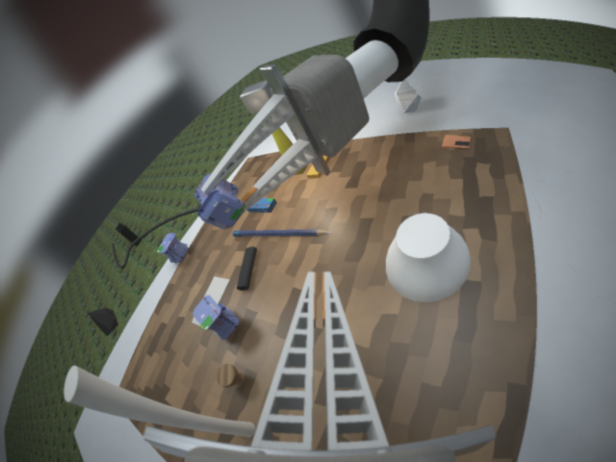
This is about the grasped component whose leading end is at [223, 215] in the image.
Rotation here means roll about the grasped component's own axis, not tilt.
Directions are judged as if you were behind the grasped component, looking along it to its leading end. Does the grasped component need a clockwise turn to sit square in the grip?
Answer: no
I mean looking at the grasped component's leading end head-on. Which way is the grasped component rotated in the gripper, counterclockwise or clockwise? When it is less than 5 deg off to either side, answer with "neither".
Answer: counterclockwise
